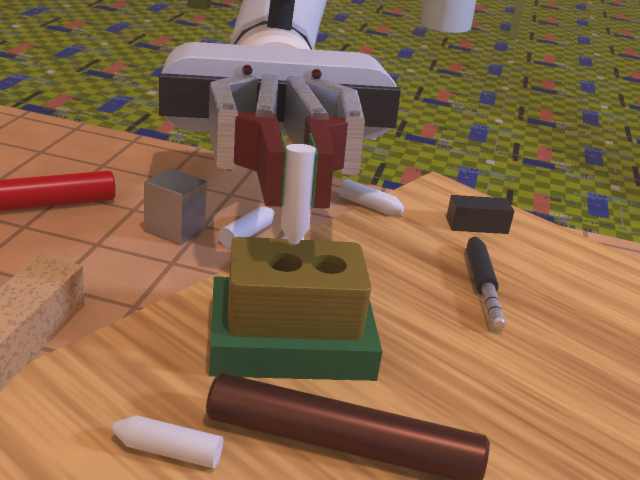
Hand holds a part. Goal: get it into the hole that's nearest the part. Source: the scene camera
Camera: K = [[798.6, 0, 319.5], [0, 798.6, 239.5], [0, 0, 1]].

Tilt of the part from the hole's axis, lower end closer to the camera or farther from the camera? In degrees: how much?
Closer, 6.9°
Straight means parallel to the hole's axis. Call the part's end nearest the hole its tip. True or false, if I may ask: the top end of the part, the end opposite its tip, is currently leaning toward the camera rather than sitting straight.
False
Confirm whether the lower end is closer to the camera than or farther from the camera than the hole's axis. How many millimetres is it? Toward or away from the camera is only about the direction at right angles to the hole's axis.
Closer, 4.7 mm
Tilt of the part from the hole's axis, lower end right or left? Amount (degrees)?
Right, 1.6°
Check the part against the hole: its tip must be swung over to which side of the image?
Left
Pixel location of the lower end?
(293, 242)
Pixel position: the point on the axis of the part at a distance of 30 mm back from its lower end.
(299, 166)
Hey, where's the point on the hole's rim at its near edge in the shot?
(283, 271)
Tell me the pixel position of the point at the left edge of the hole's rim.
(267, 260)
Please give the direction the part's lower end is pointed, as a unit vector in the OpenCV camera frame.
[-0.08, 0.92, 0.39]
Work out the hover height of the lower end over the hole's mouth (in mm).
12.0 mm
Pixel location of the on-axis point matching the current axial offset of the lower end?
(287, 235)
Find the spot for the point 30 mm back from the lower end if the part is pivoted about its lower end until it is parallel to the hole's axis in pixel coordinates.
(301, 170)
